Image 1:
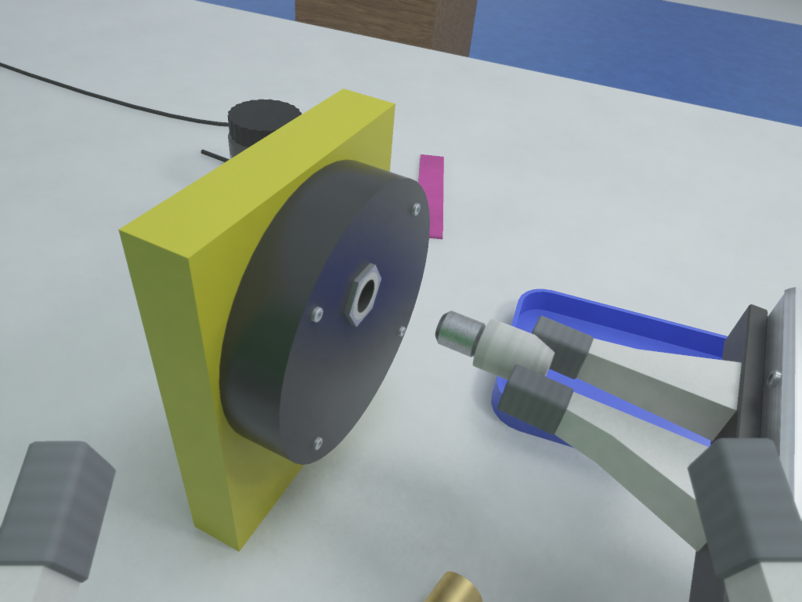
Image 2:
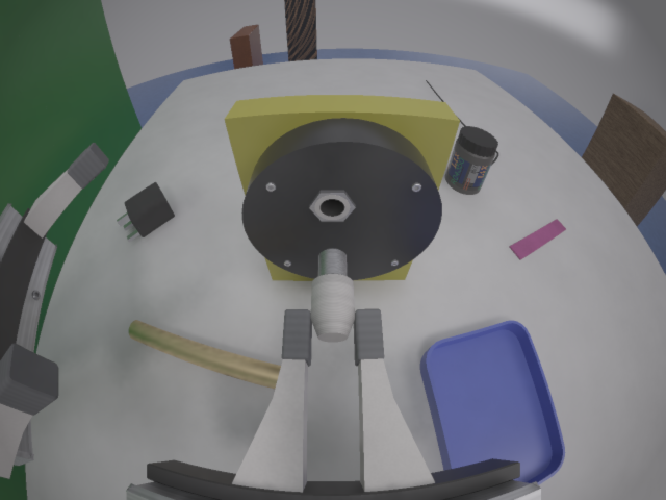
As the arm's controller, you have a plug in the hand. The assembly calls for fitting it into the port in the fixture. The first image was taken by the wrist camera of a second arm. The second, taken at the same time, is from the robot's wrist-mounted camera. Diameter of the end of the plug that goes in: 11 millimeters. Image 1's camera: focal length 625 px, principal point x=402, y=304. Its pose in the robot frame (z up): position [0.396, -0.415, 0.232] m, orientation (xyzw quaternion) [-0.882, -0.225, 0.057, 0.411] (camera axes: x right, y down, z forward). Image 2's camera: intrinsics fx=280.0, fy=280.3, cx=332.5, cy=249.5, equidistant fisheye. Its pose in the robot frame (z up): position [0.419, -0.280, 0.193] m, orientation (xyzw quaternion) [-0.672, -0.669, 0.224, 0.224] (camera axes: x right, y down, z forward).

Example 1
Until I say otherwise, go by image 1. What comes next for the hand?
It's lined up and straight, so slide it straight in.
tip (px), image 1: x=440, y=325
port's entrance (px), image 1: x=366, y=296
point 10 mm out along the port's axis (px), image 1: x=394, y=307
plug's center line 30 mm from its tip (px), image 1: x=533, y=362
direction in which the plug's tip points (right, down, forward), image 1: [-0.89, -0.35, 0.28]
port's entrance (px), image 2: x=332, y=207
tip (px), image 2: x=332, y=253
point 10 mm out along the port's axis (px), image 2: x=332, y=224
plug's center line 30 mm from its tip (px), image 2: x=332, y=325
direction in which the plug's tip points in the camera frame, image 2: [0.00, -0.80, 0.60]
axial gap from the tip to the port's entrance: 26 mm
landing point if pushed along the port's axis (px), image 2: x=332, y=207
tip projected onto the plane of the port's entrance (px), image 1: x=366, y=296

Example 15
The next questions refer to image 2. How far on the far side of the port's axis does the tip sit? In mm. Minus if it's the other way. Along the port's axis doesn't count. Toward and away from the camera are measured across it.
0
